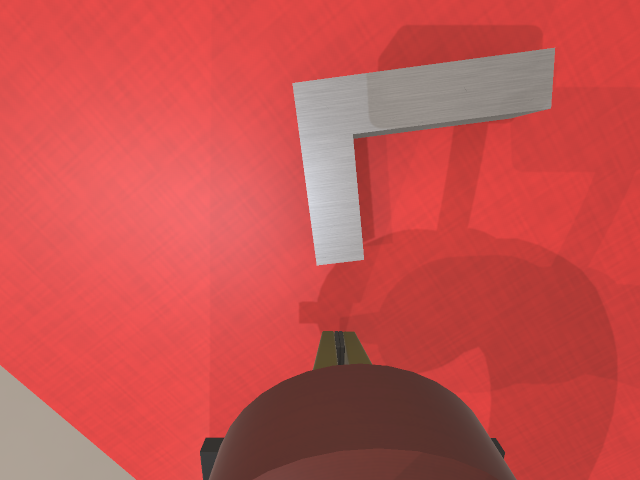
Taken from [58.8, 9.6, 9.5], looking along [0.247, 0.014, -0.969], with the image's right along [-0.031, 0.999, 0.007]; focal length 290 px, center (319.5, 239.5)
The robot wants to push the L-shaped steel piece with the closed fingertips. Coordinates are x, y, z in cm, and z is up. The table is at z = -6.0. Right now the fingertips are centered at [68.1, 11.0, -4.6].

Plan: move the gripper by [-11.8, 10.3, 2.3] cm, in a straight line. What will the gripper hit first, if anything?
Nothing

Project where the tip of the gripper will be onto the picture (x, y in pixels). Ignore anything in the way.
[626, 110]

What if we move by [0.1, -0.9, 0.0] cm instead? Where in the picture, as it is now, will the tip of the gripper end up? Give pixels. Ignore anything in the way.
[321, 342]

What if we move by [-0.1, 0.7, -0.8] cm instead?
[348, 332]

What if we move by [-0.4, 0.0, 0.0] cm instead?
[338, 336]
